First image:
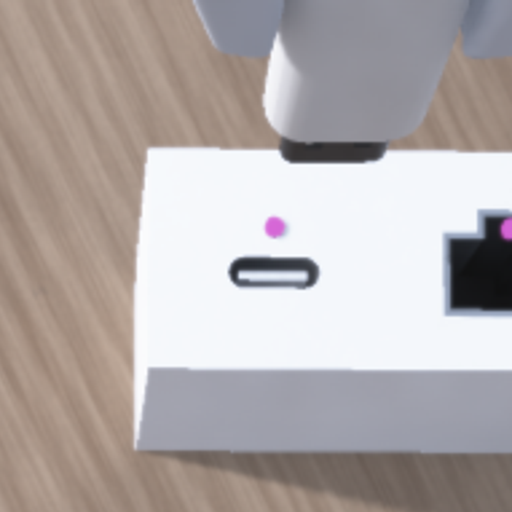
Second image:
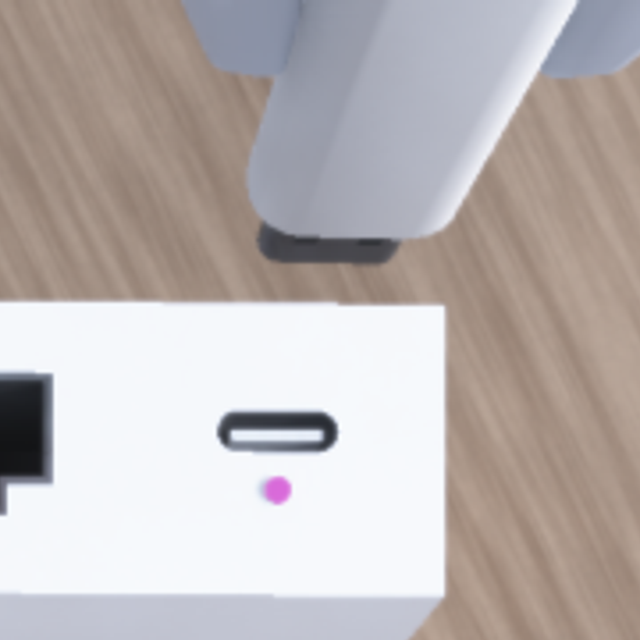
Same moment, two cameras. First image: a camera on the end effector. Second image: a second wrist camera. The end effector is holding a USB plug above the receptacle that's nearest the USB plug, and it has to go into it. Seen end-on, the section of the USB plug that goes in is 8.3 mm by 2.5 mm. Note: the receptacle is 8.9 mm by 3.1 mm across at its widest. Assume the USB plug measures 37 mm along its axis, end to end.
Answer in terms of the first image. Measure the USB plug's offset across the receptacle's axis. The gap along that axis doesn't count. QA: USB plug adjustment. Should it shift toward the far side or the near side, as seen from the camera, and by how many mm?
Far side, 0.9 mm

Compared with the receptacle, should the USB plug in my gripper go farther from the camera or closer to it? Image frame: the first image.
It should go farther from the camera.

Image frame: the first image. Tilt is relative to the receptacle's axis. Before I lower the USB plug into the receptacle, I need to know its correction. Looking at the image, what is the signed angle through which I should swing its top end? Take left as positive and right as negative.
-2.5°

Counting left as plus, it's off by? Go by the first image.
-1.1 mm
